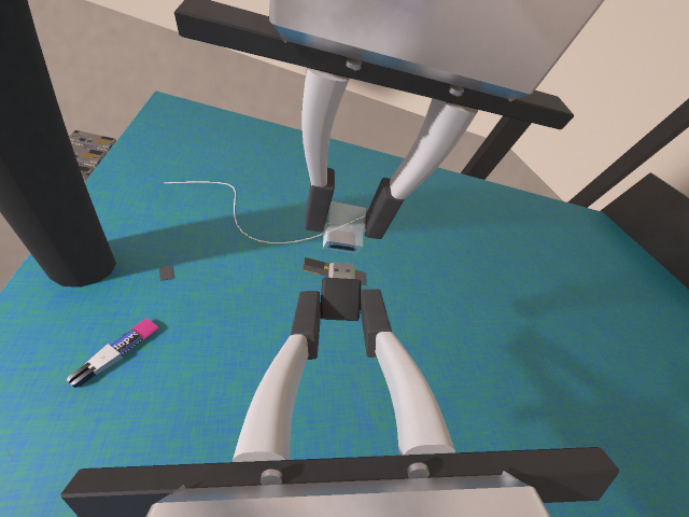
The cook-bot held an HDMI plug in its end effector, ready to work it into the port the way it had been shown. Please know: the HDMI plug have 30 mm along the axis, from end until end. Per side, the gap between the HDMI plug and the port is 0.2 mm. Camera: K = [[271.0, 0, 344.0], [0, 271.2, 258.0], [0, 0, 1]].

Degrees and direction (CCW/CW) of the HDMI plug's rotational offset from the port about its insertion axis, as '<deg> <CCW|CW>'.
12 CCW
